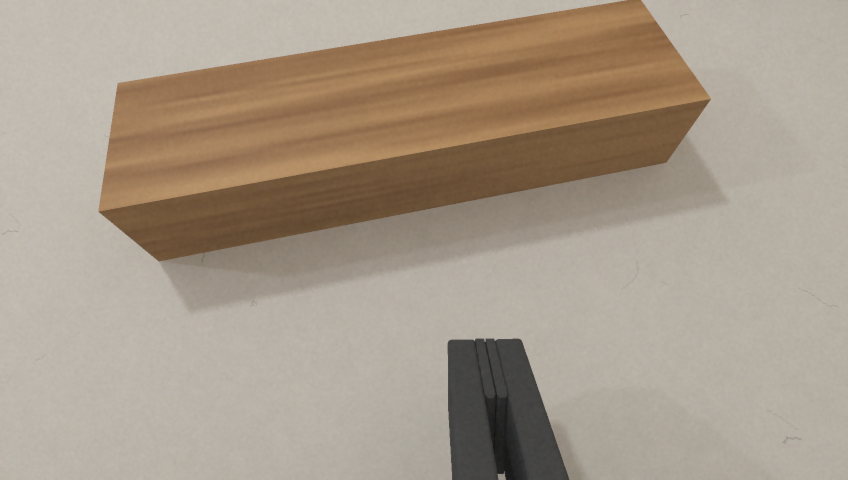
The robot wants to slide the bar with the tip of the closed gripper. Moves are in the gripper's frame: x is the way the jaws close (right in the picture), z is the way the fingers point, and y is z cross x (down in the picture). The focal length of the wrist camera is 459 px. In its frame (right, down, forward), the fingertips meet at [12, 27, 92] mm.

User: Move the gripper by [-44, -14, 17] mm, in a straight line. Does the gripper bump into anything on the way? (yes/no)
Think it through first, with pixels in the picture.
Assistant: Path of the gripper's tip: [483, 373] to [281, 277]
Height above the table: 15 mm to 15 mm
Nothing is in the way.
Answer: no

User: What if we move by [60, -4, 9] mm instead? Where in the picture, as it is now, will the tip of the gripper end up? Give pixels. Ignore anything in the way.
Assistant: [757, 328]

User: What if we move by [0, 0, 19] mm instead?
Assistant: [474, 324]
